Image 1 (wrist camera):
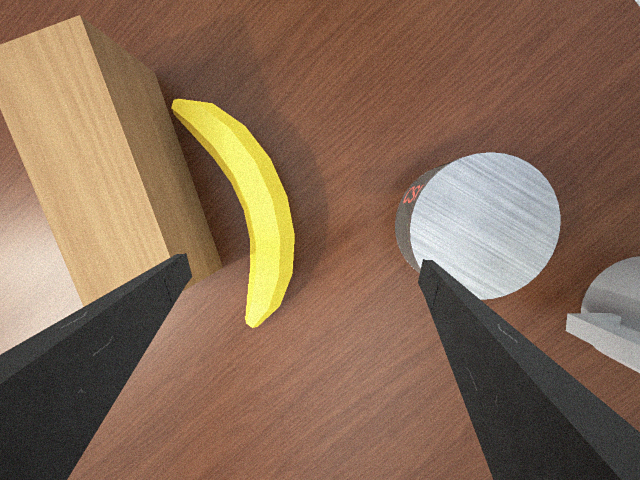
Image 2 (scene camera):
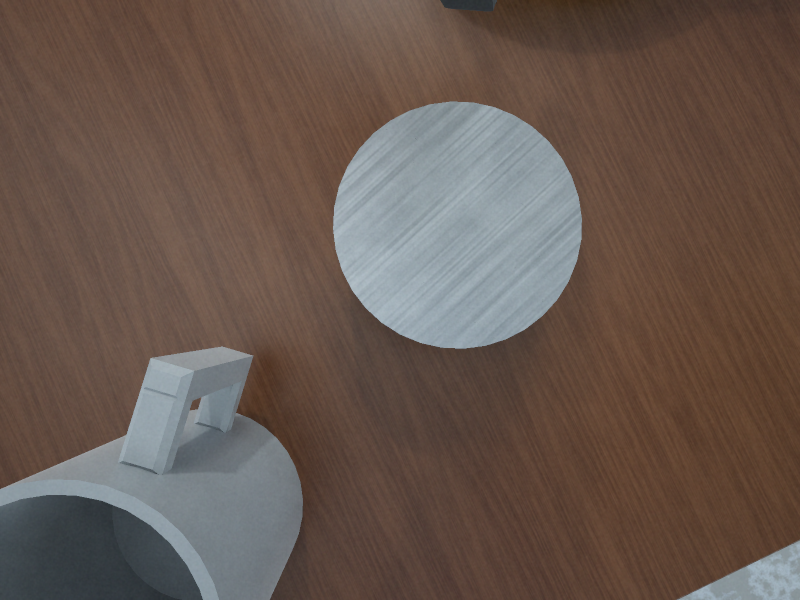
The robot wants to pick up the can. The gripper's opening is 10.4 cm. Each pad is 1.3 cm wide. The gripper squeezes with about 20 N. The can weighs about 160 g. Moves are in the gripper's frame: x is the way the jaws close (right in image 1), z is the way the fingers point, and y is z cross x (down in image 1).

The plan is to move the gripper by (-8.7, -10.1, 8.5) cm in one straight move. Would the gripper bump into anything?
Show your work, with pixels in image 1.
Path of the gripper's tip: (303, 268) to (159, 33)
Height above the table: 7.3 cm to 2.8 cm
After 5.7 cm, a finger hits the wooden block at (141, 181).
Answer: Yes.

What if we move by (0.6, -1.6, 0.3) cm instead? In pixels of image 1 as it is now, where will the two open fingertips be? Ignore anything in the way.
(198, 231) and (439, 236)

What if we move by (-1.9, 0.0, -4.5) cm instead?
(60, 342) and (401, 353)

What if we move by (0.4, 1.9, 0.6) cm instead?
(211, 290) and (418, 296)

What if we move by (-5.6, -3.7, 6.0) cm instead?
(130, 156) and (304, 159)

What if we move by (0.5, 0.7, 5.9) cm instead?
(240, 226) and (398, 229)

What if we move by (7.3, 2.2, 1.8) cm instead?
(346, 285) and (540, 290)

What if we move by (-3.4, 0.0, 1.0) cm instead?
(129, 252) and (341, 257)

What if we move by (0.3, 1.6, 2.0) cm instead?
(217, 269) and (408, 274)
